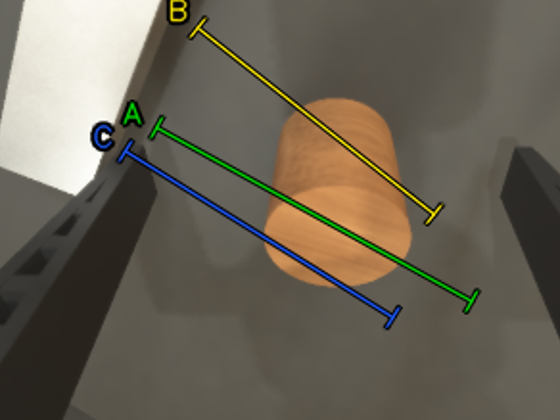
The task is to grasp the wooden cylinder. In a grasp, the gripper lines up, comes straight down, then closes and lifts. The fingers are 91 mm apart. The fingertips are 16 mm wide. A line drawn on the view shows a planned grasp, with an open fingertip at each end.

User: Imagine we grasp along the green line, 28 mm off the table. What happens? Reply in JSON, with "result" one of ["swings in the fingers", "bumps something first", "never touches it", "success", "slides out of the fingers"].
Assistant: {"result": "success"}
